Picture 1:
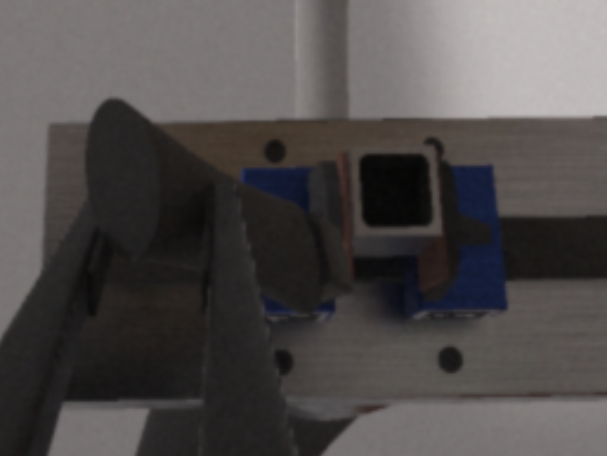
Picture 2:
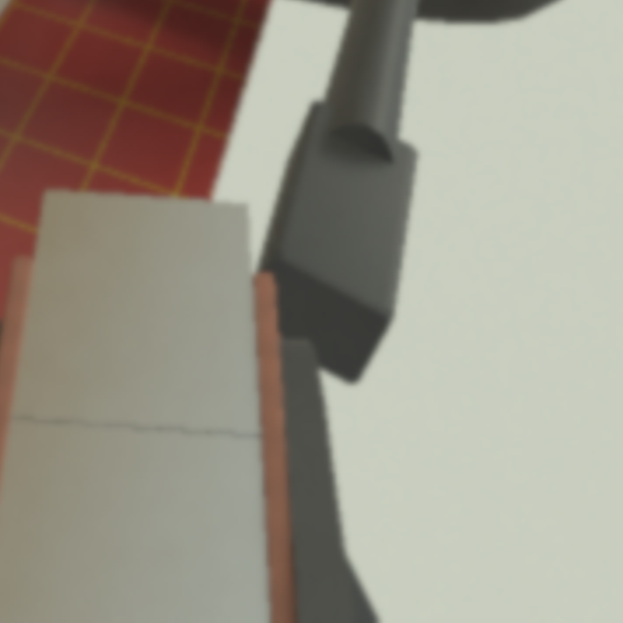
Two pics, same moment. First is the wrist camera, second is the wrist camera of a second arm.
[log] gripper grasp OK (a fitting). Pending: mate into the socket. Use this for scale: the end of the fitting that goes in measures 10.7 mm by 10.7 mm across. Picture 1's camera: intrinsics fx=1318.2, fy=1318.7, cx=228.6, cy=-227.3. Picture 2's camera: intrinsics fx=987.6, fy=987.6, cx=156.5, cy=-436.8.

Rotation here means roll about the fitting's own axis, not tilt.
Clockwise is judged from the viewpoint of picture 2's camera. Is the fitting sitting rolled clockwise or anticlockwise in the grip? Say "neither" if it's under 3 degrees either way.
Clockwise
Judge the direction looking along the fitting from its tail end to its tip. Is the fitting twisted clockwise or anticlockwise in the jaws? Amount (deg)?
11 degrees anticlockwise
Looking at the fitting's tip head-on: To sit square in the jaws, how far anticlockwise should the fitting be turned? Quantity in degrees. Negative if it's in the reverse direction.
11
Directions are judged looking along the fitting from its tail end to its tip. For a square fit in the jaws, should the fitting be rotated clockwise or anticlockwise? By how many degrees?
11 degrees clockwise
